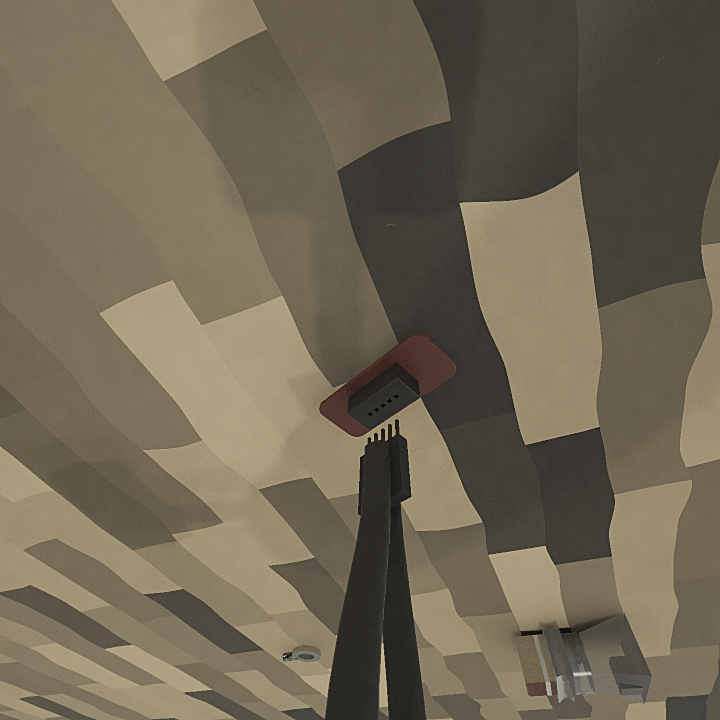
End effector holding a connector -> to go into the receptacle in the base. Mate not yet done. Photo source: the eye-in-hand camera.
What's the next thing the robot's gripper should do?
It's lined up and straight, so push it straight in.
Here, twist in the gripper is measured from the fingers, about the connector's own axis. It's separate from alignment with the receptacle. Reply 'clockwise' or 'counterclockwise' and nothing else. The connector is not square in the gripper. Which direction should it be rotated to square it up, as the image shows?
clockwise
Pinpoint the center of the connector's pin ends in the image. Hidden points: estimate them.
(382, 429)
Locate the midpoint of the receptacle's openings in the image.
(383, 405)
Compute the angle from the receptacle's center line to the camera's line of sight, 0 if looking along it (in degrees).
42.7 deg
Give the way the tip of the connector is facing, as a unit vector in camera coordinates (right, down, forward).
[0.03, -0.59, 0.80]
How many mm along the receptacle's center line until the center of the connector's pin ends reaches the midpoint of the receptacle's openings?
13 mm
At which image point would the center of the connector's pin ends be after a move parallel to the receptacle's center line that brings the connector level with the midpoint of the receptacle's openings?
(382, 406)
